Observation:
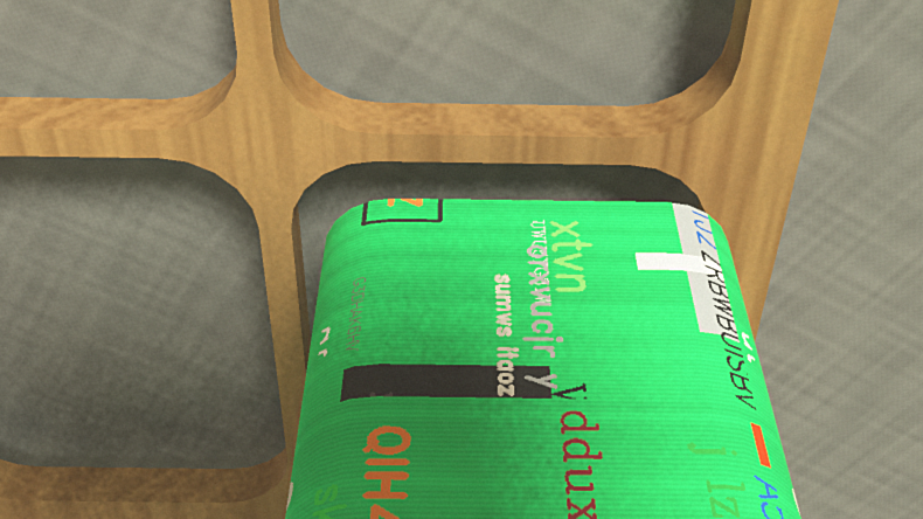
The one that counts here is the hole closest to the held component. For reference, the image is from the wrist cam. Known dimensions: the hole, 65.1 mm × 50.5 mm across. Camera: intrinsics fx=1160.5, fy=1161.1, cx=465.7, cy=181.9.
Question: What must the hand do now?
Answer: Move the held component 2.9 mm left and 6.4 mm to the far side. Then guide it straight in.
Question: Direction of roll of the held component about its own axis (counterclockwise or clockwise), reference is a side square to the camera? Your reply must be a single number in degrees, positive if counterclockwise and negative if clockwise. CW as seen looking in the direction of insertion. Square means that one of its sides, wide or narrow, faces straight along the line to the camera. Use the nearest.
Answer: -4
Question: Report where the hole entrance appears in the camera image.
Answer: (493, 356)
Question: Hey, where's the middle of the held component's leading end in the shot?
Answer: (517, 386)
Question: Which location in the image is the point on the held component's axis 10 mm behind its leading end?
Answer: (520, 452)
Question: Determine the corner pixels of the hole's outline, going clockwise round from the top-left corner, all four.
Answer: (284, 159), (720, 166), (654, 508), (319, 504)
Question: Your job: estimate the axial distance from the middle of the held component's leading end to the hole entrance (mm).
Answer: 10.9
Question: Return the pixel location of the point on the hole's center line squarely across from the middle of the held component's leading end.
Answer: (495, 421)
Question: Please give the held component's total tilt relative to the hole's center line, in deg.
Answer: 0
